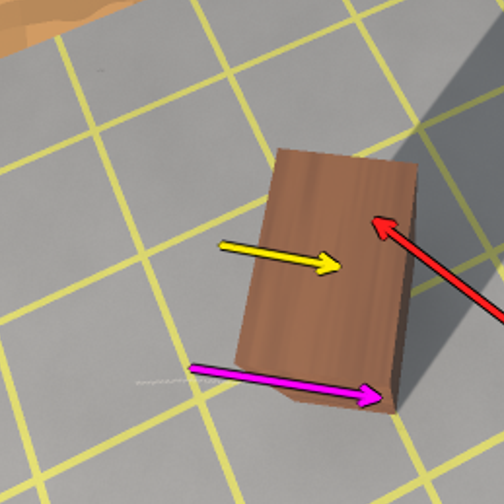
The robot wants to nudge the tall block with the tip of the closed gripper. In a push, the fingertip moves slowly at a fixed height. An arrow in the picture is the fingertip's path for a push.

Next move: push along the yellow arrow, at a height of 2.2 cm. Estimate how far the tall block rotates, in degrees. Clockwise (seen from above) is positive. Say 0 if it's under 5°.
28
